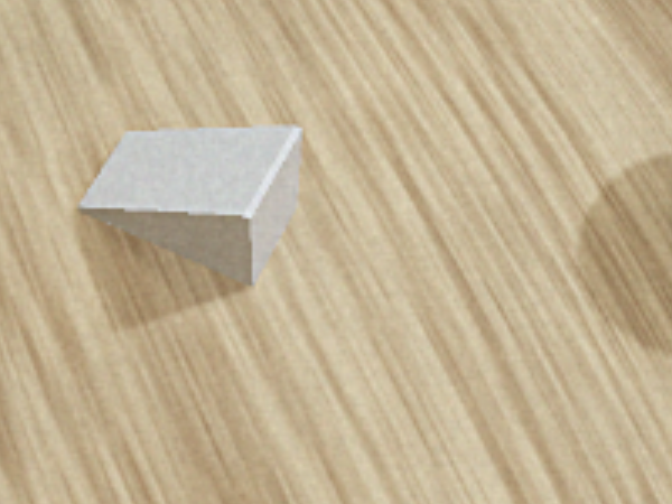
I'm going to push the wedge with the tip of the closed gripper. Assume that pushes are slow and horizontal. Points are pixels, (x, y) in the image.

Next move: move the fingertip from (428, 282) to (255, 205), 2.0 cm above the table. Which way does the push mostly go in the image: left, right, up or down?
left

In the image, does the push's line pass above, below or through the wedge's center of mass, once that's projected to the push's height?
Through it

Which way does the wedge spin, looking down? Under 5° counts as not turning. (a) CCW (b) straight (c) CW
b
